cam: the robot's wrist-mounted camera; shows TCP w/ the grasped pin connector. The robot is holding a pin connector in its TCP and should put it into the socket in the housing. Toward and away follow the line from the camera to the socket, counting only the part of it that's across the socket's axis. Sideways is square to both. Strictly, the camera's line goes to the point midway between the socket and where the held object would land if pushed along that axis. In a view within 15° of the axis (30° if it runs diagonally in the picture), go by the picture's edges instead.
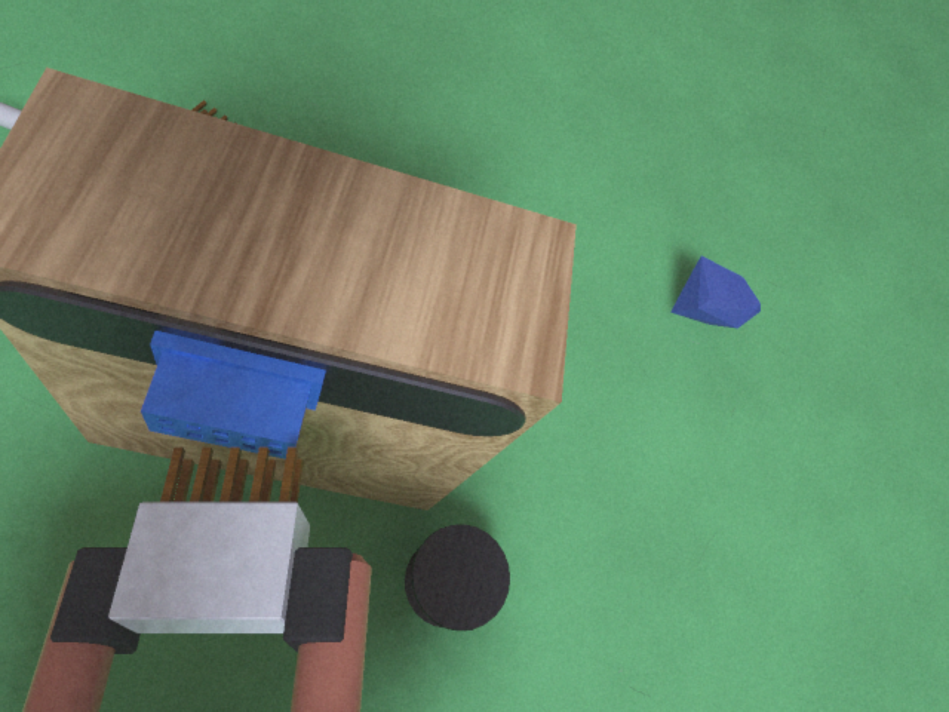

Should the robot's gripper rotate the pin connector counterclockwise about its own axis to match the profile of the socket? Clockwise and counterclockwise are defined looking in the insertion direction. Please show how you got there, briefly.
Across its leading end, its midline runs from [180, 455] to [299, 455]
Matched to the socket, that would run from [177, 447] to [300, 462]
So it's rolled about 17° counterclockwise
=> No

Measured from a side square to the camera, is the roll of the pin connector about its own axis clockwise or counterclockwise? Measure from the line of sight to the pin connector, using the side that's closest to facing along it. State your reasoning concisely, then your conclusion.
Across its leading end, its midline runs from [180, 455] to [299, 455]
Square to the camera, that would run from [177, 446] to [300, 463]
So it's rolled about 20° counterclockwise
=> Counterclockwise

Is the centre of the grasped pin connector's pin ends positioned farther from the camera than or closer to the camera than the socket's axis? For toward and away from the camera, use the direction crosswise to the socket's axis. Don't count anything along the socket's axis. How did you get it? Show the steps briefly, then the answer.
Leading end at [240, 455], socket at [221, 437]
Gap along the axis ≈ 3.6 mm
Pushed straight in, it lands at [245, 436]
Its miss has a component of 6.9 px closer to the camera
Scale that way ≈ 1.4 px/mm
Offset = 6.9 / 1.4 = 4.9 mm
=> Closer

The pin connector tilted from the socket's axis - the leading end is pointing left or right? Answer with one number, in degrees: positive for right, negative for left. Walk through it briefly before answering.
Leading end at [240, 455]
20 mm back along its center line: [218, 565]
If it were straight, that would be at [207, 567]
The difference has a component of 9.5 px right
At about 6.17 px/mm, that's 9.5 / 6.17 = 1.5 mm
Its rear end leans asin(1.5 / 20) = 4° that way, so its leading end points left
=> -4

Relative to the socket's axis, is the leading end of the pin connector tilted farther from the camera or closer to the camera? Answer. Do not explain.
Farther

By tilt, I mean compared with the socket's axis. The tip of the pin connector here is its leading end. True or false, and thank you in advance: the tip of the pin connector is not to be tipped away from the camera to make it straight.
True
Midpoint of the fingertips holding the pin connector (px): [223, 557]
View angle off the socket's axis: 75 deg
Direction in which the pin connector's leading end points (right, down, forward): [0.00, -0.83, 0.56]
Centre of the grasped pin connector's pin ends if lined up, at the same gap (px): [215, 455]
